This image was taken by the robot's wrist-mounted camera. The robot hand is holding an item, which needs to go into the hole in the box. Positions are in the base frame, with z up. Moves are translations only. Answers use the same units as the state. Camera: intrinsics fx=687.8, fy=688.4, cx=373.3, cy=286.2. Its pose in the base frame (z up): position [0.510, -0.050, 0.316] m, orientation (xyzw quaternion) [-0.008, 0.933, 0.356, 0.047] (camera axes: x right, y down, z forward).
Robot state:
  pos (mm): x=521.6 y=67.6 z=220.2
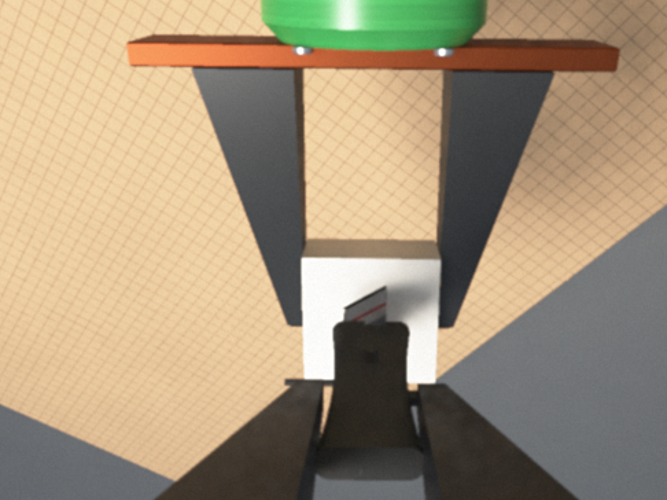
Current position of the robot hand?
x=521.6 y=67.6 z=220.2

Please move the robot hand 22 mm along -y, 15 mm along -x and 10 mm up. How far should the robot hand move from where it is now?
x=-15.0 y=-22.0 z=10.0

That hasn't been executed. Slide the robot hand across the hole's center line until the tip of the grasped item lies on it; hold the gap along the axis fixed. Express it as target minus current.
x=0.0 y=0.1 z=0.0
